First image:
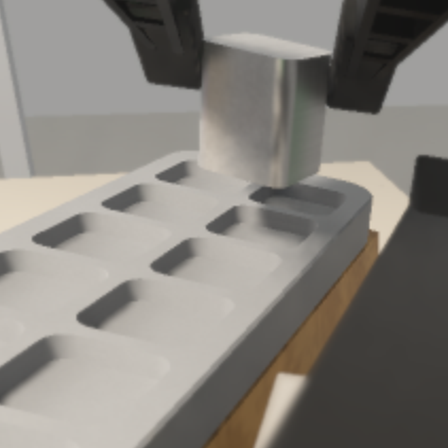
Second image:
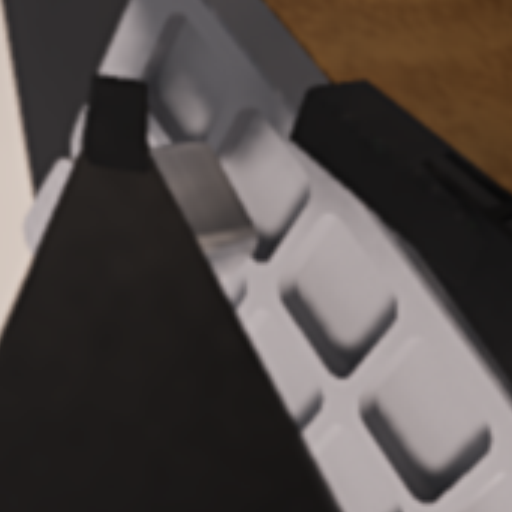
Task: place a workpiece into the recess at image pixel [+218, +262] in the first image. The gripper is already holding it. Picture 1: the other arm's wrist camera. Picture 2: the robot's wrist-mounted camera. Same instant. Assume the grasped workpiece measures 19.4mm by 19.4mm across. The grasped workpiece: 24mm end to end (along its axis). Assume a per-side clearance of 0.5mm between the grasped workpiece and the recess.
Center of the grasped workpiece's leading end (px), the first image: (261, 167)
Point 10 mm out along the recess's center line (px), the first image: (220, 212)
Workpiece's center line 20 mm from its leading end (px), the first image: (267, 66)
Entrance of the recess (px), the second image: (334, 298)
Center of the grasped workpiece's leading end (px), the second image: (202, 221)
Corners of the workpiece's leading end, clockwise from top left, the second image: (203, 131), (263, 241), (201, 308), (148, 204)
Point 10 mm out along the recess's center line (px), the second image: (286, 311)
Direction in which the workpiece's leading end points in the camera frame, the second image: [0.82, -0.16, 0.55]
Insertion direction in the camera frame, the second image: [0.82, -0.16, 0.55]
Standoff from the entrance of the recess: 14.3 mm
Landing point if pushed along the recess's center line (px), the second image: (273, 207)
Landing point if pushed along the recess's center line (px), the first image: (256, 233)

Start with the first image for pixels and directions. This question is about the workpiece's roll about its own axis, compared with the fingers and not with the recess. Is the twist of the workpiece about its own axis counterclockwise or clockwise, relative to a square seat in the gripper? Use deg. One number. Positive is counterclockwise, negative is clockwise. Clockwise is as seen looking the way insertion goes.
-27

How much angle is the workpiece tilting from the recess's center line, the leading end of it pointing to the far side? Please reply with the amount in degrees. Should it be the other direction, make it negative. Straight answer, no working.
0

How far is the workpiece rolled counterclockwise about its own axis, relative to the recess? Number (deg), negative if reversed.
-8

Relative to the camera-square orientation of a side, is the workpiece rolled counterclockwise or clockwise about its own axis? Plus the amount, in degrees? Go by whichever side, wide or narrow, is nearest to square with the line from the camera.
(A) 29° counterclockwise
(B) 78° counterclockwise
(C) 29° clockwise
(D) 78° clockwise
C

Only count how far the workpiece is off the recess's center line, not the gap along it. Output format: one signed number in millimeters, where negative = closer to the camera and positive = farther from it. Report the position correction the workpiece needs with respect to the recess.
-16.7

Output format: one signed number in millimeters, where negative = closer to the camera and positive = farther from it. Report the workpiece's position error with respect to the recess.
16.7
